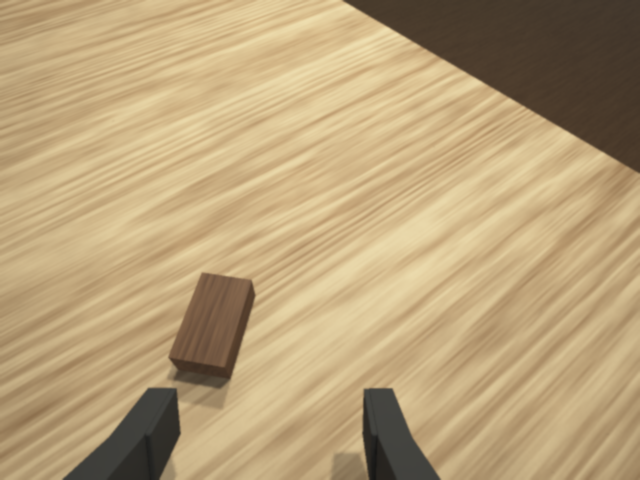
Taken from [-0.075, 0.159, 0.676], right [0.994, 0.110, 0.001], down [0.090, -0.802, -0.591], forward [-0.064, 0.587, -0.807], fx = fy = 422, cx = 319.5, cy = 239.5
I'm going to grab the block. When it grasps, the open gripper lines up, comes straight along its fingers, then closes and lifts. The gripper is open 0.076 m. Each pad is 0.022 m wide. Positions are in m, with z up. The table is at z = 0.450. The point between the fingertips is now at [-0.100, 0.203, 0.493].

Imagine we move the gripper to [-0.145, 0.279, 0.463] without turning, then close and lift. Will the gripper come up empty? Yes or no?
No

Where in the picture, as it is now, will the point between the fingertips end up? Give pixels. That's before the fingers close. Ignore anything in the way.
[222, 278]

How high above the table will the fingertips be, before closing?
0.013 m
